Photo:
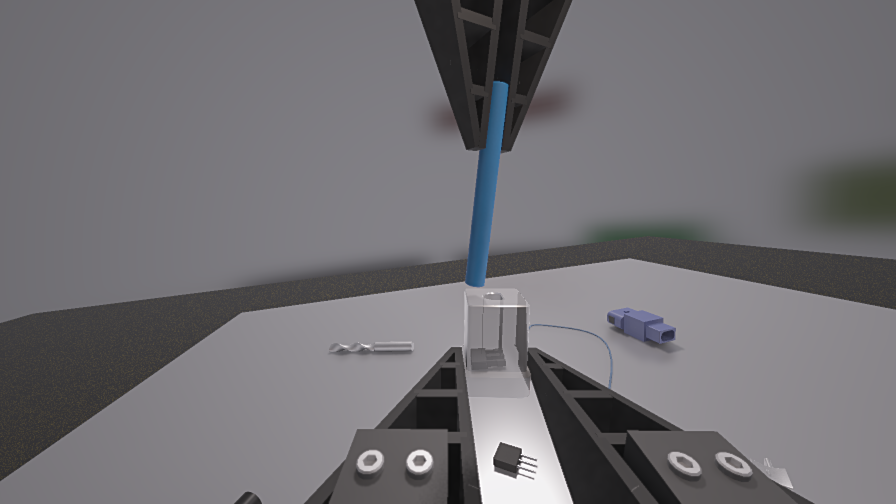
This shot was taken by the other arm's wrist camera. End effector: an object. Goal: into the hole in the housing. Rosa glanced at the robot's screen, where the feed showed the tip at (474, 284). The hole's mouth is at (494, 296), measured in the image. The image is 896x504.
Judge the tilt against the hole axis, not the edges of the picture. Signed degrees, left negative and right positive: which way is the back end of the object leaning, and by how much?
+5°

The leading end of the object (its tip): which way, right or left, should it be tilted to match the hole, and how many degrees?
Right, 5°

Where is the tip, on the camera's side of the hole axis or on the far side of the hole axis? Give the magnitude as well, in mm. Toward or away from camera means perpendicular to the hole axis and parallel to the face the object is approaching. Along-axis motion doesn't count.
0.4 mm to the far side

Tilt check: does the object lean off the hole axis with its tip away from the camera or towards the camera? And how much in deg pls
1 degree away

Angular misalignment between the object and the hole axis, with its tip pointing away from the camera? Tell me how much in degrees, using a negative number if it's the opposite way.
1

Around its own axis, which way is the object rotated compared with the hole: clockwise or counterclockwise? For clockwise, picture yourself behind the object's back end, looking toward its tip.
counterclockwise
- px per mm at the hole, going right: 2.8
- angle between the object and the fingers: 5 degrees
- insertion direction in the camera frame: [-0.01, 0.99, 0.16]
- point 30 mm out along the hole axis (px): (497, 212)
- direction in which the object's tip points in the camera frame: [-0.09, 0.98, 0.19]
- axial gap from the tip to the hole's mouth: 3.9 mm
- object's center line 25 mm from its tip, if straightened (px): (476, 214)
